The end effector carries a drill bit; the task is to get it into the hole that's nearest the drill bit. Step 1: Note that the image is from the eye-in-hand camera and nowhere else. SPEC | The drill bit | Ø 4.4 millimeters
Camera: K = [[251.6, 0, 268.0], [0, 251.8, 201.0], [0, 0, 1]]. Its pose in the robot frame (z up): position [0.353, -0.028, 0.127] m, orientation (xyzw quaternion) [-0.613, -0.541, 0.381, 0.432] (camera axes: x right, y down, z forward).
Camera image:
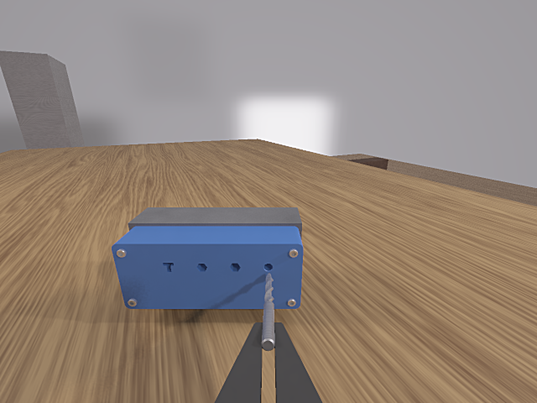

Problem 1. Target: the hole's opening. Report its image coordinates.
(268, 267)
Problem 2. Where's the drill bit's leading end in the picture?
(269, 276)
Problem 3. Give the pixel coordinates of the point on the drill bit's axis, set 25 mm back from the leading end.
(269, 296)
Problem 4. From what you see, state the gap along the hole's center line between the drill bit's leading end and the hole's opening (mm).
3.4
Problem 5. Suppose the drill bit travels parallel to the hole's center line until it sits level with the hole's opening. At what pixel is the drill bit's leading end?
(269, 273)
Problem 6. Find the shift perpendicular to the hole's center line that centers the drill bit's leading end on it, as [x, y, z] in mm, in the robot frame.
[-0.1, -0.8, 3.7]
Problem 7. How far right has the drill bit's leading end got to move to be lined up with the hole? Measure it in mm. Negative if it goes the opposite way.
-0.8
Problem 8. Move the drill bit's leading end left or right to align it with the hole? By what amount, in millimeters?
0.8 mm left
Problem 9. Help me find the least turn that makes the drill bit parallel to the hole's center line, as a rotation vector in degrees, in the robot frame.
[2, 15, 1]
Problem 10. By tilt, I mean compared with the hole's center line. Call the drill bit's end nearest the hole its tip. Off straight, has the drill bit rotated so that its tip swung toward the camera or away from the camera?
Away from the camera
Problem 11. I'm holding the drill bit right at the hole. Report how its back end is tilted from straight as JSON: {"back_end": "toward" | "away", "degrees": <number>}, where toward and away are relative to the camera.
{"back_end": "toward", "degrees": 15}
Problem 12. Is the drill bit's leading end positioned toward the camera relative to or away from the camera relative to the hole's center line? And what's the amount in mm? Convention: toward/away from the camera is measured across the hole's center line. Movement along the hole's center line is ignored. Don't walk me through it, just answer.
3.7 mm away
